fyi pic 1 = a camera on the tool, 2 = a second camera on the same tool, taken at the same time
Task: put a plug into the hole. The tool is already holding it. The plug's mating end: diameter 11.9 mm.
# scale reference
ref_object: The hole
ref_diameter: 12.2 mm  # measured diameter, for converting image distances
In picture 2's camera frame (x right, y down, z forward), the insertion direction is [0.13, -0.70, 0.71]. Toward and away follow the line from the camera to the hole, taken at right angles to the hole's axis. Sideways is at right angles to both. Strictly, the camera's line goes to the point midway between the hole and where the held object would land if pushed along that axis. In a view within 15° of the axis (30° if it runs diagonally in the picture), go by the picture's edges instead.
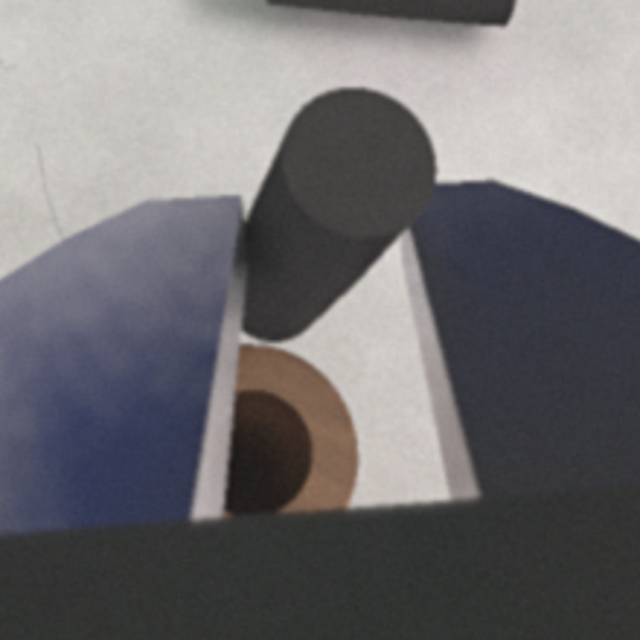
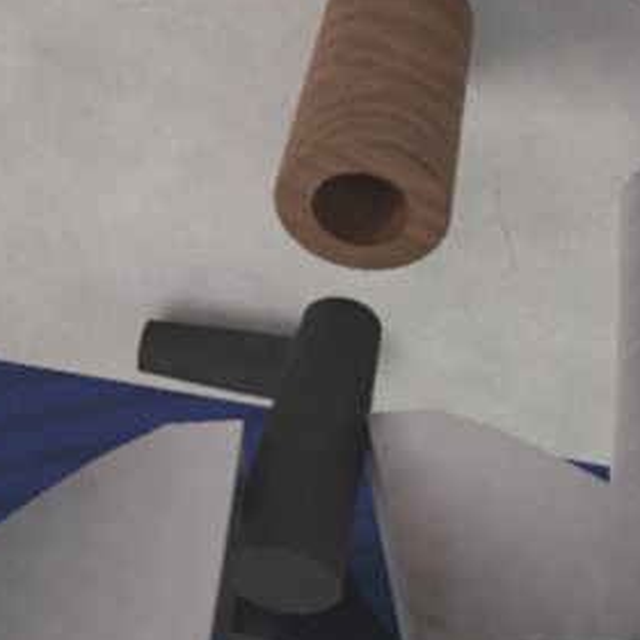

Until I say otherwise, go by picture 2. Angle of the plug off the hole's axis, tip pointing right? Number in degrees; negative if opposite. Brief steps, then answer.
Tip at (342, 324)
30 mm back along its center line: (292, 532)
If it were straight, that would be at (300, 536)
The difference has a component of 8.5 px left
At about 9.44 px/mm, that's 8.5 / 9.44 = 0.9 mm
Its tail end leans asin(0.9 / 30) = 2° that way, so its tip points right
So: 2

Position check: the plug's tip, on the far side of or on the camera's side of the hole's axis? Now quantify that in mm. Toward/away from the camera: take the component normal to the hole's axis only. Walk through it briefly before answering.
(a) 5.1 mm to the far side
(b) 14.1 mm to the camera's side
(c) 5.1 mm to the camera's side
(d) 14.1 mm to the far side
Picture 2: tip at (342, 324), hole at (361, 210)
Picture 1: tip at (272, 292), hole at (251, 452)
Let g be the gap along the axis, d the offset away from picture 2's camera, and s the offset to the right in picture 2
s ≈ 0.4 mm
In picture 2 it looks 14.4 mm out along the axis: 0.69 g + 0.72 d = 14.4
In picture 1 it looks 13.2 mm out along the axis: 0.25 g + 0.84 d - 0.48 s = 13.2
Solving: g = 6.1 mm, d = 14.1 mm
So: d

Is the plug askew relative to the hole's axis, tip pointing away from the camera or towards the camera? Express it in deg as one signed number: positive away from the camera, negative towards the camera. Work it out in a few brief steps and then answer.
If it were straight, the plug would be seen about 50° from end-on
It's seen about 49° from end-on
Its tail end leans 50 - 49 = 1° towards the camera, so its tip points away from the camera
So: 1
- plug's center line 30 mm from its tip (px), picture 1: (343, 185)
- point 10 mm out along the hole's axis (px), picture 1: (268, 428)
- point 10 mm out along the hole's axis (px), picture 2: (349, 270)
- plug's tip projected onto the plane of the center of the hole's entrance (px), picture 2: (349, 289)
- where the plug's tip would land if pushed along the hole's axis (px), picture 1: (263, 310)

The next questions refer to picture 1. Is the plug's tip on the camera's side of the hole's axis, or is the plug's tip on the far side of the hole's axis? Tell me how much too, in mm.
far side, 12.7 mm

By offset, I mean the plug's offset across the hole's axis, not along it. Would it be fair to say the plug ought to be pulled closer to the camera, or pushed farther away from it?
pulled
